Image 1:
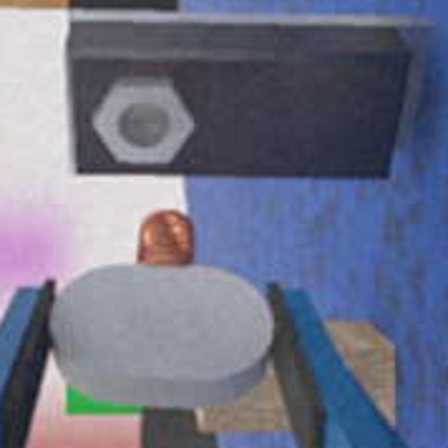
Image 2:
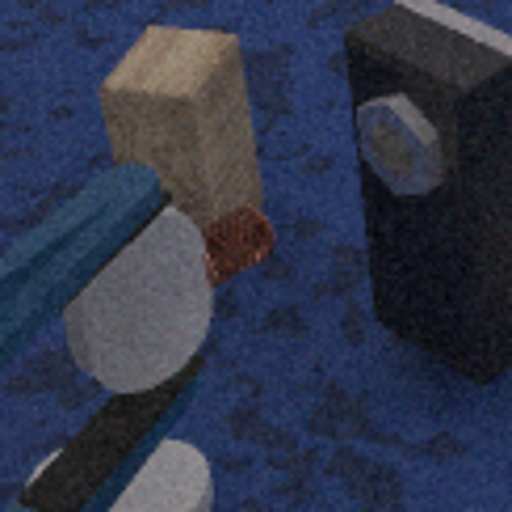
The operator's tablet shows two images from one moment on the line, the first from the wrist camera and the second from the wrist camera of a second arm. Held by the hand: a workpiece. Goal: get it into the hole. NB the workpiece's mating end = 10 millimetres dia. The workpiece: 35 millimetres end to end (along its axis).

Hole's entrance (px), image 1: x=144, y=125
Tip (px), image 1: x=167, y=229
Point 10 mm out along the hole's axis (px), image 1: x=143, y=152
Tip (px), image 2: x=258, y=230
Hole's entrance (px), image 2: x=391, y=150
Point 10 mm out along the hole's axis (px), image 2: x=349, y=175
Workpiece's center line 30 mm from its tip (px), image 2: x=104, y=314
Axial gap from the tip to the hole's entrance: 26.6 mm
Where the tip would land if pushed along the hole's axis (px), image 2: x=374, y=160
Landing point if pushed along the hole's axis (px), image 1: x=166, y=147

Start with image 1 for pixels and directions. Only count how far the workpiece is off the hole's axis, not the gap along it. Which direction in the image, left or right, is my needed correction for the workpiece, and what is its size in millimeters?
Left, 4.5 mm

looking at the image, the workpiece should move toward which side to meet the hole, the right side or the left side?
the left side

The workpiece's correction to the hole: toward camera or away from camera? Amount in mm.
Toward camera, 5.2 mm.

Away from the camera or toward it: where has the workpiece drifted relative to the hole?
Away from it
